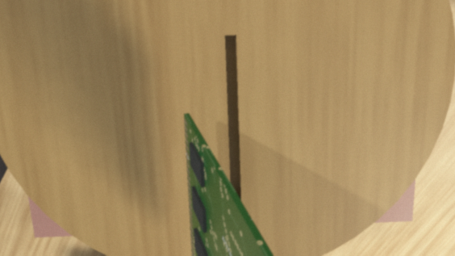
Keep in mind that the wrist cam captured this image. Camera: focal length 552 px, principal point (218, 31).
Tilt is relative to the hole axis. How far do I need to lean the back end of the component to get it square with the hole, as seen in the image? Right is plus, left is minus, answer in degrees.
-15.7°
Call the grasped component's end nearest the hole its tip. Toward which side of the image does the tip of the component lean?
Left
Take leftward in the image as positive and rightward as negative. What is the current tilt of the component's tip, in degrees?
15.7°
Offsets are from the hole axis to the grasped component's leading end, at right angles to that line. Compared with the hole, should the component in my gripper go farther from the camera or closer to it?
It should go closer to the camera.
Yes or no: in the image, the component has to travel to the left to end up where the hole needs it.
No
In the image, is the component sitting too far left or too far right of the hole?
Left
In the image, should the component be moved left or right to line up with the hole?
Right
